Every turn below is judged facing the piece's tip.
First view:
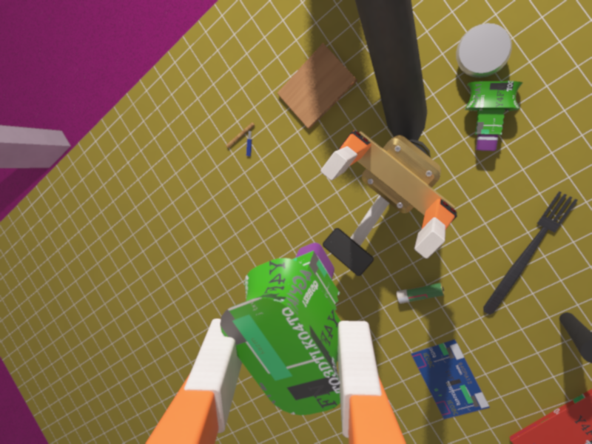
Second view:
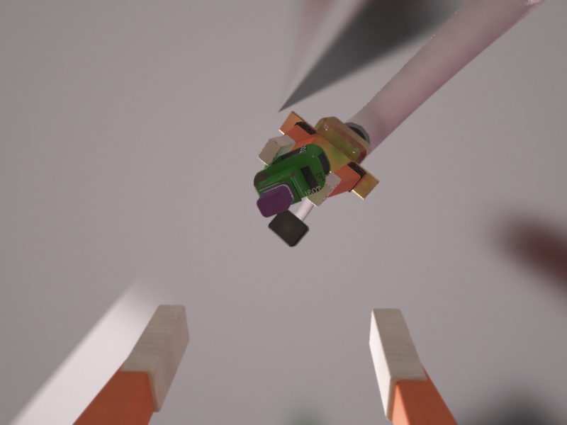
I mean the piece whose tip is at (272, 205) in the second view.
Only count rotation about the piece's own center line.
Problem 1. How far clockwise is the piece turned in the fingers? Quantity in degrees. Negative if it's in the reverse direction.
+30

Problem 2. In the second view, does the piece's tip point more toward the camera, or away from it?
toward
